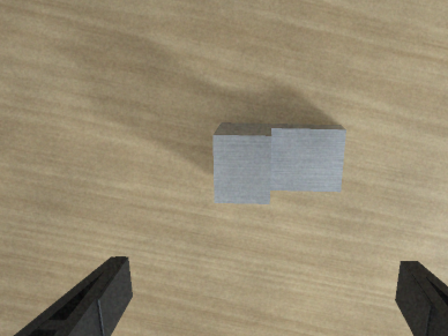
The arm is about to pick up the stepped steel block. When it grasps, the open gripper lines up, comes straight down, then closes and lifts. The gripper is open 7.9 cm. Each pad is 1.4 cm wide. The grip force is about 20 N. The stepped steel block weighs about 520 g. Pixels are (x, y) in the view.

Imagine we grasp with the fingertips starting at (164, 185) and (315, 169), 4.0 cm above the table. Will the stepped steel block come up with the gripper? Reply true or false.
false
